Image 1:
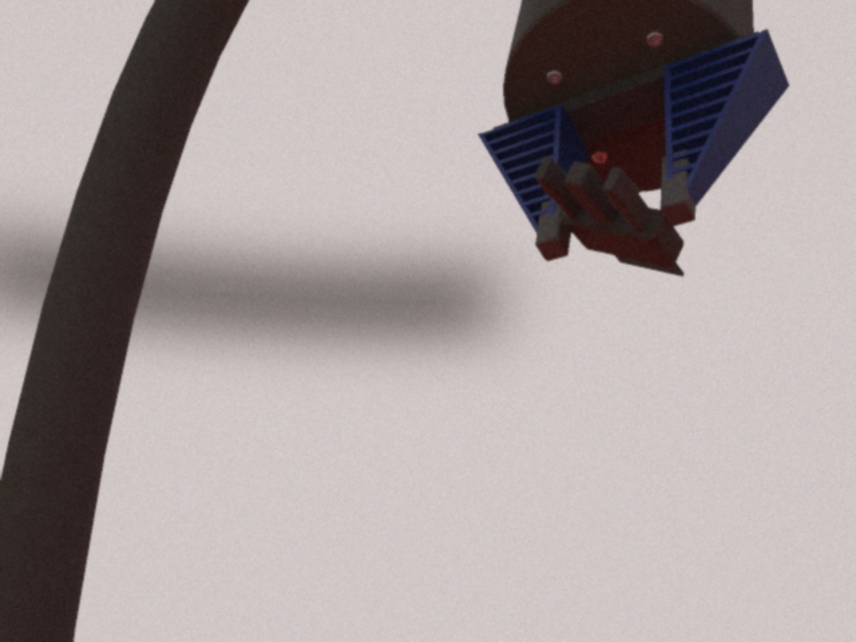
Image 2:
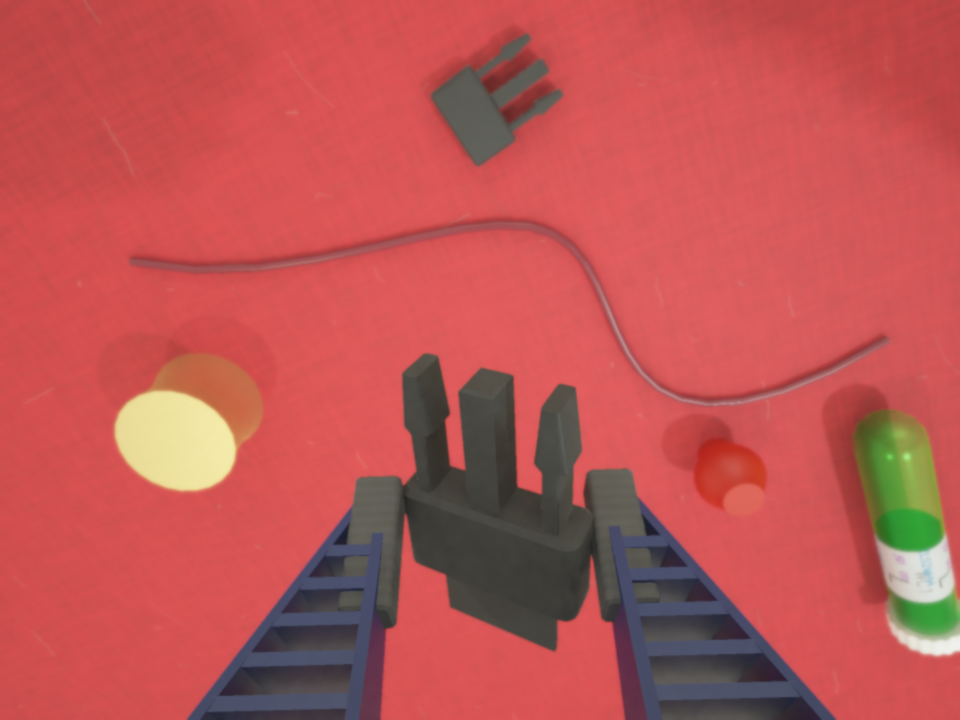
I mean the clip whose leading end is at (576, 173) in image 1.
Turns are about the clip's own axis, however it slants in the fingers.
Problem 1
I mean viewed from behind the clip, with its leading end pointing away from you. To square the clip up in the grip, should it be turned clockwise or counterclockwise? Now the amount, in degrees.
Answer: 28° clockwise
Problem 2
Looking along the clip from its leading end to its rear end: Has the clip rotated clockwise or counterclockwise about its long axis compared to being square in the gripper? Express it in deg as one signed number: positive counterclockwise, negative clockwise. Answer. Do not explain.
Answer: -28
